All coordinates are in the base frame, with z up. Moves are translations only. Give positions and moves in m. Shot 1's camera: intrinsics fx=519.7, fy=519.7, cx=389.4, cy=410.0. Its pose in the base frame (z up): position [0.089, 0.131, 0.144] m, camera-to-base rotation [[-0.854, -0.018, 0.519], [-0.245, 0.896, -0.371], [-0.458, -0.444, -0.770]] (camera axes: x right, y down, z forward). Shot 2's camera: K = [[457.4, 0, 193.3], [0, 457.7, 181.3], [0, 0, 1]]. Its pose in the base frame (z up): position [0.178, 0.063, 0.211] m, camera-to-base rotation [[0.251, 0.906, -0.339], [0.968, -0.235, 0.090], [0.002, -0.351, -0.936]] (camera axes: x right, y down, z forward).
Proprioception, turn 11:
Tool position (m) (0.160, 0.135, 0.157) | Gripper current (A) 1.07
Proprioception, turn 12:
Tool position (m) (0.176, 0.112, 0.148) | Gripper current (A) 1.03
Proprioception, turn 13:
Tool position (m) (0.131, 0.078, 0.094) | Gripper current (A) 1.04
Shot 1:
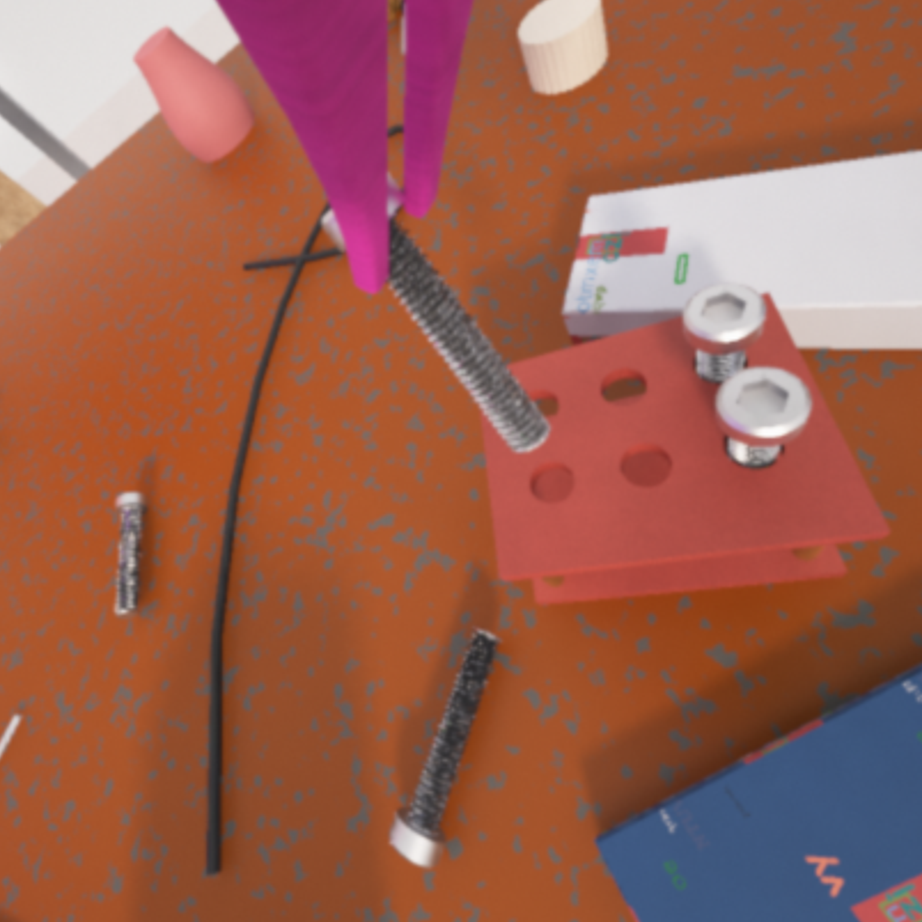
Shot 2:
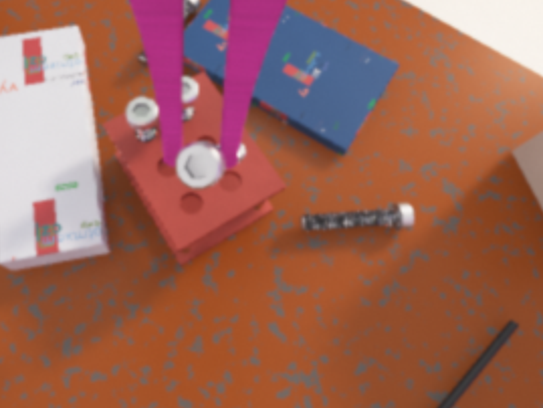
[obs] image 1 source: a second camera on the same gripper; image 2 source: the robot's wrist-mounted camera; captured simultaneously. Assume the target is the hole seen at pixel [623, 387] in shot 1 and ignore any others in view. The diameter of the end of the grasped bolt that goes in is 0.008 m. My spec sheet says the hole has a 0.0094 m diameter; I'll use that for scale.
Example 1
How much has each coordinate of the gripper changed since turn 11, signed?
(-0.029, -0.057, -0.063)
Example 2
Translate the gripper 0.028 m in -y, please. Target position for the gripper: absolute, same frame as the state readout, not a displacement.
(0.131, 0.050, 0.094)
